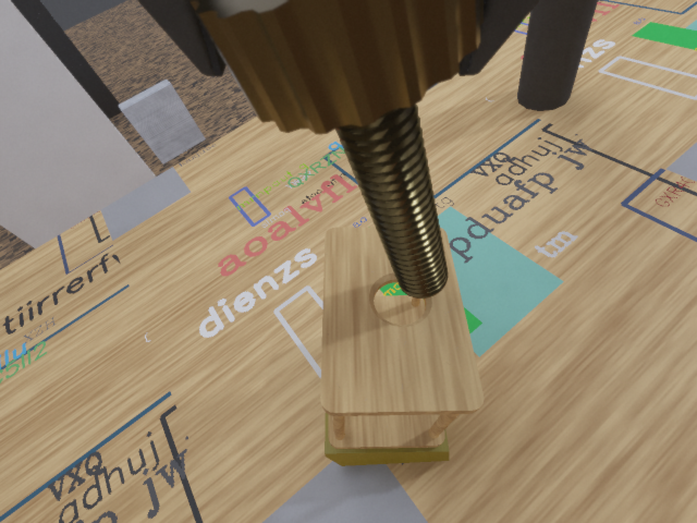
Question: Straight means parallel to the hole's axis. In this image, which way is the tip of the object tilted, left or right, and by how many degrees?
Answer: Right, 17 degrees
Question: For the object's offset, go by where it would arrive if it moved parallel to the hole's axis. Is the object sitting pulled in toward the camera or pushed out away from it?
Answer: Pushed out away from the camera, 6.4 mm.
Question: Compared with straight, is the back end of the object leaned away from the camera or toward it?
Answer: Toward the camera
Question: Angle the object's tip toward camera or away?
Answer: toward
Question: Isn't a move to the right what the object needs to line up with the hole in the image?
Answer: No
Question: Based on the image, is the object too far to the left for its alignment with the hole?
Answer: No
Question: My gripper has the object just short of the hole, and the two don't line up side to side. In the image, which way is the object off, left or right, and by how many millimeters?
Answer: Right, 6.4 mm
